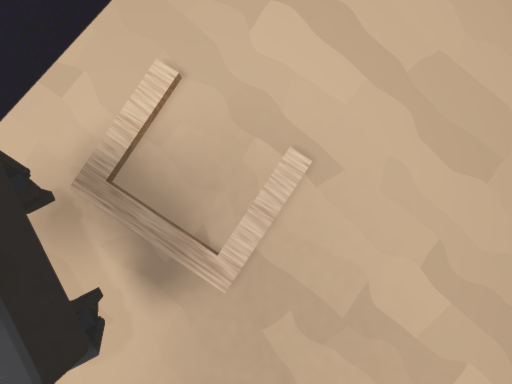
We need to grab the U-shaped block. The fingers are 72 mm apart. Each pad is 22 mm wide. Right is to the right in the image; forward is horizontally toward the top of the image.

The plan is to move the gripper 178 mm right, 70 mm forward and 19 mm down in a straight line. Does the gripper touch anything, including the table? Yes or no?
No
